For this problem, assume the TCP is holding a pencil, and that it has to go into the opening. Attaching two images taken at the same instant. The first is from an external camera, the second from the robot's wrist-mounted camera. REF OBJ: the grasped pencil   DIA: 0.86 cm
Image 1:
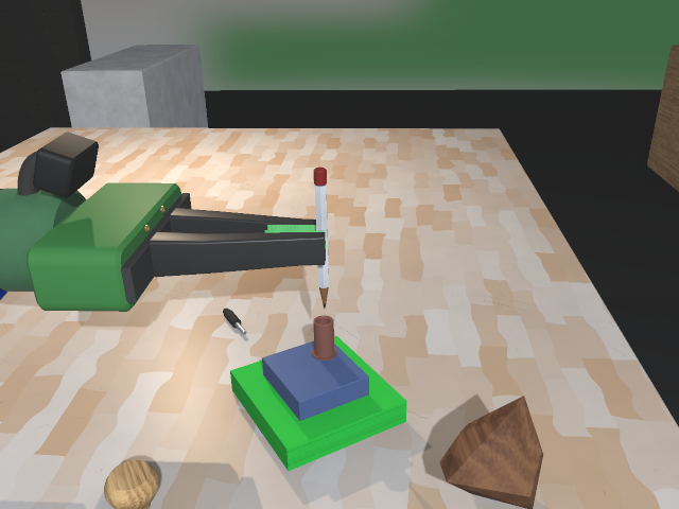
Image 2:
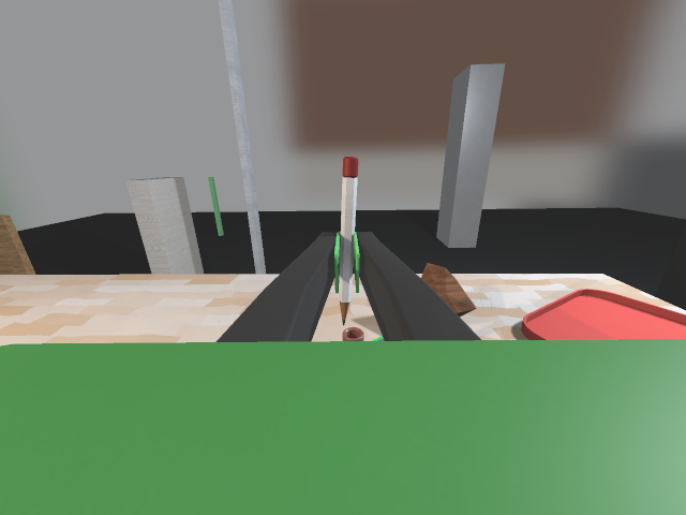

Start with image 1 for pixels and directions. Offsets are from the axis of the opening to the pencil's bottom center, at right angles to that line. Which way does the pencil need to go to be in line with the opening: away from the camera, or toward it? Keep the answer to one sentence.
It needs to go toward the camera.

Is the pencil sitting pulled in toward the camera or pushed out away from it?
Pushed out away from the camera, 6.4 mm.

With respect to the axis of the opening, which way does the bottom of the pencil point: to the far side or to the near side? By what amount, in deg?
Far side, 3°

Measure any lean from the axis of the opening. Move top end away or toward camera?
away

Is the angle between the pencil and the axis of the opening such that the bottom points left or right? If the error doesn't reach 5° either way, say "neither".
neither
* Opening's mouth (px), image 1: (323, 320)
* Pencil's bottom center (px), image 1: (324, 308)
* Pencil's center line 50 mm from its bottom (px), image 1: (322, 247)
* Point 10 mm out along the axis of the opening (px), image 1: (323, 308)
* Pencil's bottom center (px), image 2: (343, 325)
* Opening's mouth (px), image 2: (353, 333)
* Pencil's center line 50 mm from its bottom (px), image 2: (346, 256)
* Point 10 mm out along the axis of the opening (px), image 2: (353, 320)
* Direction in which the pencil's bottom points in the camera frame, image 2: [-0.04, 0.94, 0.34]
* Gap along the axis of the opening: 6.1 mm
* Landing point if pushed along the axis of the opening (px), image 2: (343, 332)
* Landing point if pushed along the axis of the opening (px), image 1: (324, 315)
